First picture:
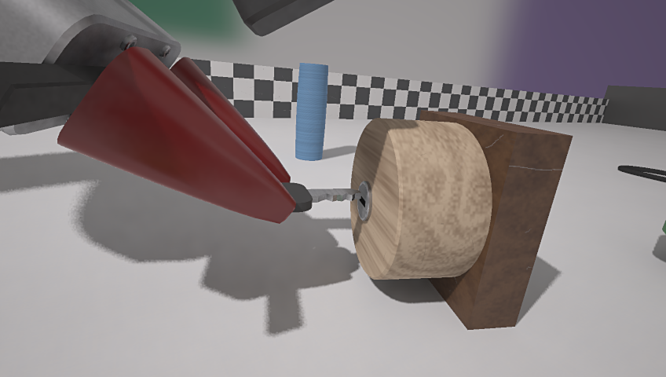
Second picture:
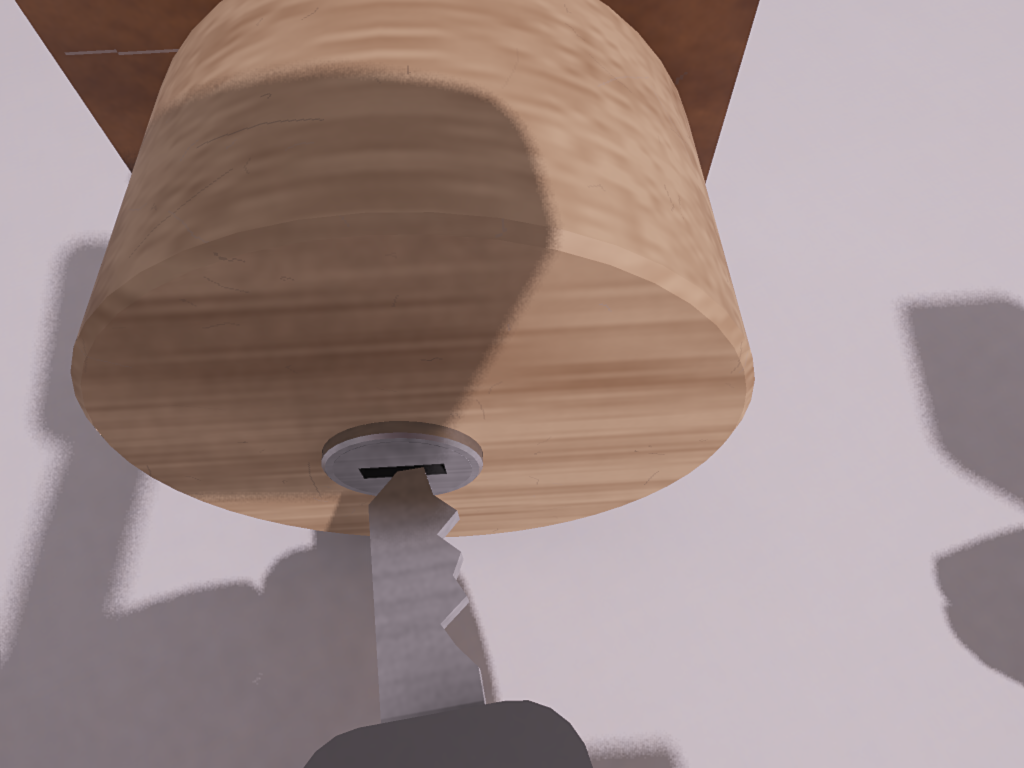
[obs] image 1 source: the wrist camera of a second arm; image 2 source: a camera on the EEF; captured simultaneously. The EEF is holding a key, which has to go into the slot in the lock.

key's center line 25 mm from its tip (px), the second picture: (439, 752)

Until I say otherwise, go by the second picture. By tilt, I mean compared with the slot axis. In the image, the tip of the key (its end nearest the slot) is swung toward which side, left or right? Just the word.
left

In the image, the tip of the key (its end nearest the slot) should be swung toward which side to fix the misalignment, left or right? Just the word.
right
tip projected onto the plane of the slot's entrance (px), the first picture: (364, 194)
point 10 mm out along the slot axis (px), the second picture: (400, 564)
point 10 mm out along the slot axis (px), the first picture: (339, 200)
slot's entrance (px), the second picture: (403, 470)

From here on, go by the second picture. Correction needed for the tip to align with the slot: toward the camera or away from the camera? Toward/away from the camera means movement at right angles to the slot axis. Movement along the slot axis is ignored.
away

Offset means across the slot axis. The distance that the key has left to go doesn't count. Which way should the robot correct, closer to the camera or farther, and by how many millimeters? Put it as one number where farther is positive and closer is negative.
+3.6 mm
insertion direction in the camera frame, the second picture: [-0.05, -0.86, 0.50]
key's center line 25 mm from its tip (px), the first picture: (301, 195)
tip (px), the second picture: (412, 474)
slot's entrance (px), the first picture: (362, 200)
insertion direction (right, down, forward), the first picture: [0.98, 0.02, 0.20]
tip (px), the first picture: (360, 194)
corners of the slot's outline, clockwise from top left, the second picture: (358, 467), (444, 463), (447, 473), (364, 478)
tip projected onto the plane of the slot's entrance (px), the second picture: (413, 457)

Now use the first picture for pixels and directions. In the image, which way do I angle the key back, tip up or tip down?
Tip down

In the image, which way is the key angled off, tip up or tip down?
Tip up
